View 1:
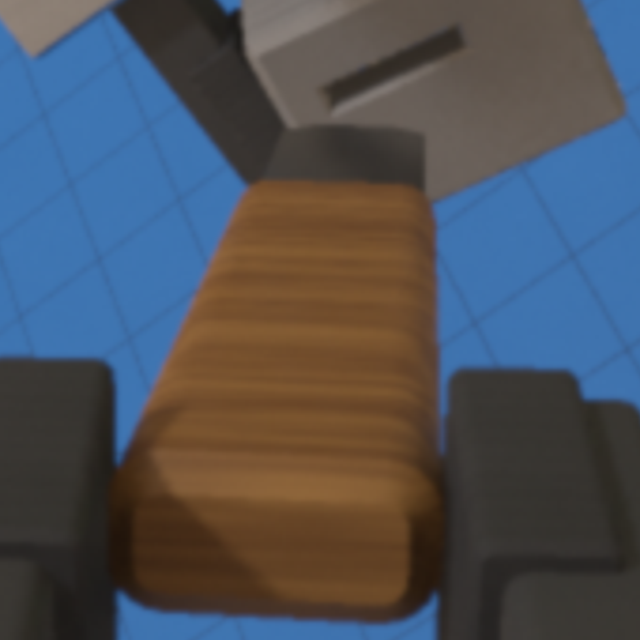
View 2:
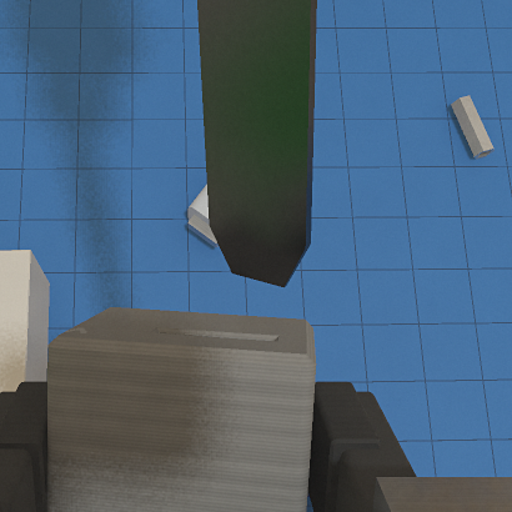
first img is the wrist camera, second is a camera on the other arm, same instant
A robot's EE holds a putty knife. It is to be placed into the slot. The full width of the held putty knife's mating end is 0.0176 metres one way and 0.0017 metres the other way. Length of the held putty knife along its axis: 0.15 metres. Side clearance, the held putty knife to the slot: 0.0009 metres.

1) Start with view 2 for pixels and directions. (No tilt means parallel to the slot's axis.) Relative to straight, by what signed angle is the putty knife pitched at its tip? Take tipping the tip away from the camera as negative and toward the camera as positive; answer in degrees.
-22°
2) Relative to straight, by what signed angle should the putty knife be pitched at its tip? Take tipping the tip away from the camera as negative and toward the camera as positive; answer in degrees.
+22°
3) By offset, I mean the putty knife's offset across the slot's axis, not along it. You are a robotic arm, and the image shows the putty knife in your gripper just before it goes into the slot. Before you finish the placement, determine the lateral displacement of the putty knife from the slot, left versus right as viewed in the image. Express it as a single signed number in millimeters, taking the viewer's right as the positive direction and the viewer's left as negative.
+6.7 mm
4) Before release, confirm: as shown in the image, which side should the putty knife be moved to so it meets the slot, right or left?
Left
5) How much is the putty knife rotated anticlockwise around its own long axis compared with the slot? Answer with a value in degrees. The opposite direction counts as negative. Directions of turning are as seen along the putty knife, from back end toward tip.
-28
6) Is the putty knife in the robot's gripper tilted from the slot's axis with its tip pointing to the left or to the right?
Right
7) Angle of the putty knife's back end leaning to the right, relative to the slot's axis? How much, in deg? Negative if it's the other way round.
-4
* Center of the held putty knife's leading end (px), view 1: (355, 128)
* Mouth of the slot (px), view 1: (394, 70)
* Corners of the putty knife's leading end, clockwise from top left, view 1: (317, 123), (394, 126), (394, 132), (317, 130)
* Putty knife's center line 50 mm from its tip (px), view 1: (340, 205)
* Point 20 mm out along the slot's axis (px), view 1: (413, 147)
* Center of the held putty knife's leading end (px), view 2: (258, 279)
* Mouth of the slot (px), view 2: (215, 334)
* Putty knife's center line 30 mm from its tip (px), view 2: (255, 91)
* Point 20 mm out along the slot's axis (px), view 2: (220, 212)
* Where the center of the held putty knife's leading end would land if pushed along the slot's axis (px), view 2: (255, 336)
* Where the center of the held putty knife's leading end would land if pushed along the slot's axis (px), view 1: (348, 92)
